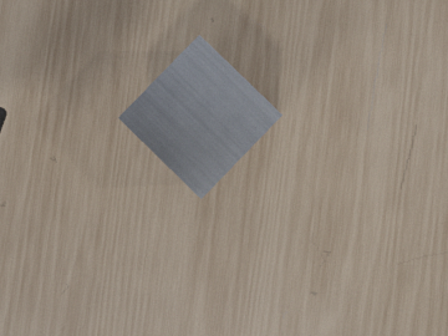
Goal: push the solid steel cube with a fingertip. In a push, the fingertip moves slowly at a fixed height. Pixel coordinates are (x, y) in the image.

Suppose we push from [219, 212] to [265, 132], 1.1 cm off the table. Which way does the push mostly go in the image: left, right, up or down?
up

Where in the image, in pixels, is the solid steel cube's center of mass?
[208, 116]

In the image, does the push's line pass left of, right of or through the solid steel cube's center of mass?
Right of it

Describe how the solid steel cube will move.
It slides, and turns counterclockwise by about 10° (seen from above).
